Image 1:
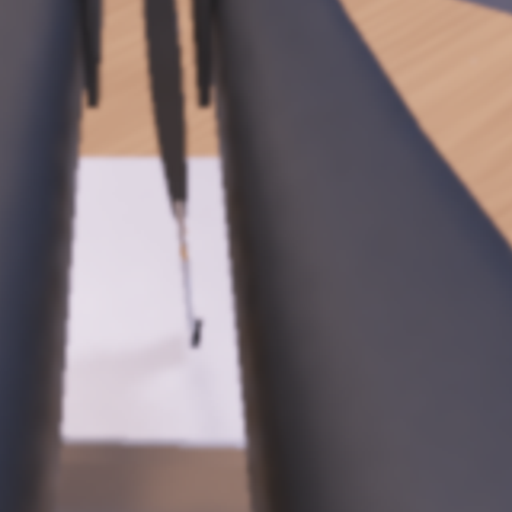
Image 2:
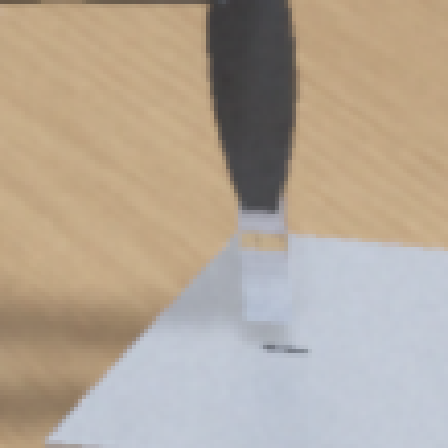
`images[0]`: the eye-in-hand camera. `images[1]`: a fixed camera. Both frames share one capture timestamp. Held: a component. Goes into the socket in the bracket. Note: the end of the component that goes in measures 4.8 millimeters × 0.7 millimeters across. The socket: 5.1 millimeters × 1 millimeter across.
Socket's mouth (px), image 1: (196, 333)
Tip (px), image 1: (190, 317)
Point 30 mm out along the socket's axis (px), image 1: (184, 58)
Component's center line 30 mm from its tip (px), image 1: (163, 38)
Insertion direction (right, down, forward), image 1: [0.05, 0.94, 0.35]
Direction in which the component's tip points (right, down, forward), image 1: [0.10, 0.93, 0.36]
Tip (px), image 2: (269, 320)
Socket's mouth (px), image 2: (285, 349)
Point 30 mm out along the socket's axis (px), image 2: (265, 84)
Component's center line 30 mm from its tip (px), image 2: (250, 48)
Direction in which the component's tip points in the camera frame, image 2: [0.01, 0.97, 0.25]
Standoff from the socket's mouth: 3.1 mm
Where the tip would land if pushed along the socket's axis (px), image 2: (271, 346)
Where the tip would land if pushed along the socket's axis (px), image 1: (191, 344)
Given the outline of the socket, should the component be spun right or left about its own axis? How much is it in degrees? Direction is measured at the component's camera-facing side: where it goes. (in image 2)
Left, 6°
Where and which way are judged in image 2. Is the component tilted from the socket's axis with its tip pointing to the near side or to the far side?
Near side
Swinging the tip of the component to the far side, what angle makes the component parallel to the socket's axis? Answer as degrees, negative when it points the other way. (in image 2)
3
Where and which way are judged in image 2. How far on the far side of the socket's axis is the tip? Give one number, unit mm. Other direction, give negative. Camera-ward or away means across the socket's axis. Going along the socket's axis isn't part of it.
1.0
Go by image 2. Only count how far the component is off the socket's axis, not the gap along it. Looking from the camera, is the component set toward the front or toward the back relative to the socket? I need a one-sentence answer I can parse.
It is set toward the back.
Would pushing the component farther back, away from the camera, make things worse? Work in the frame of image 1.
No
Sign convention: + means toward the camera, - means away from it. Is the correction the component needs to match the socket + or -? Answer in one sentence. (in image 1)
The correction is -.
